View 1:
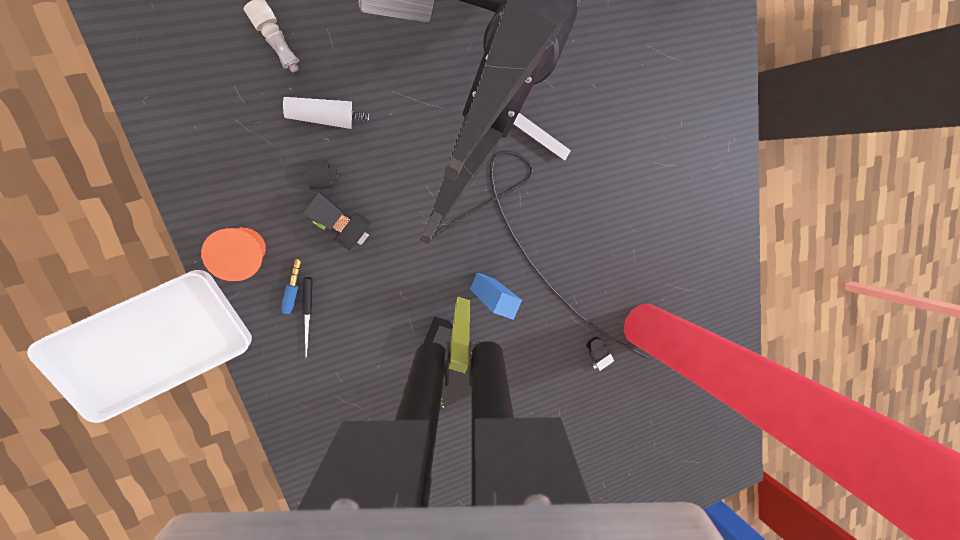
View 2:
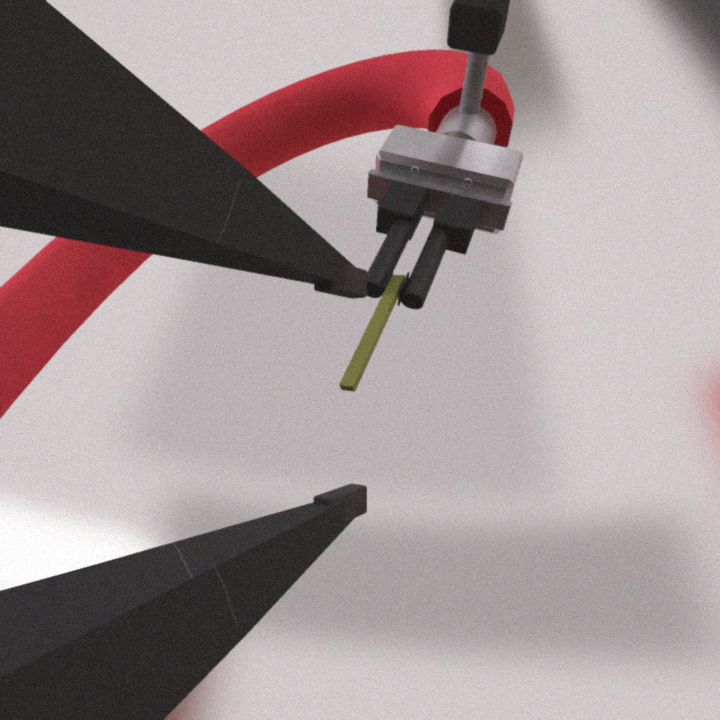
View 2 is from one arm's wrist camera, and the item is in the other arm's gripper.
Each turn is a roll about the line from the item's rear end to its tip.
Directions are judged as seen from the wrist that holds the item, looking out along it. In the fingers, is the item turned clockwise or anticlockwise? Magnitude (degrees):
18.5° clockwise
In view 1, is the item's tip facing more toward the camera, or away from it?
Away
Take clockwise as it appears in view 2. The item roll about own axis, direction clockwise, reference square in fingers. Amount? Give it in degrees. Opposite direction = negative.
-18.5
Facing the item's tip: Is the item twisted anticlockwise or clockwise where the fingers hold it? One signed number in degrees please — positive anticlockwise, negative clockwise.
18.5
